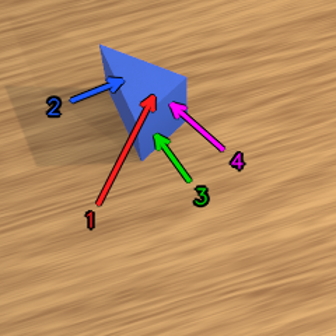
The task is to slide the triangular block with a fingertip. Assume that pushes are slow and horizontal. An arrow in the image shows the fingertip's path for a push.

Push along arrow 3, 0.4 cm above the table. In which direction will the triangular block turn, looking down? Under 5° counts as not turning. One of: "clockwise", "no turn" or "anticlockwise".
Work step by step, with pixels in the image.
The push goes from (189, 180) to (156, 136).
In the image, it goes mostly up.
The center of mass is at (142, 102). Projected to the push's height, it's at (144, 119).
The push's line passes through the center of mass.
Pushing up, through the center of mass, slides it with almost no turn.
Answer: no turn
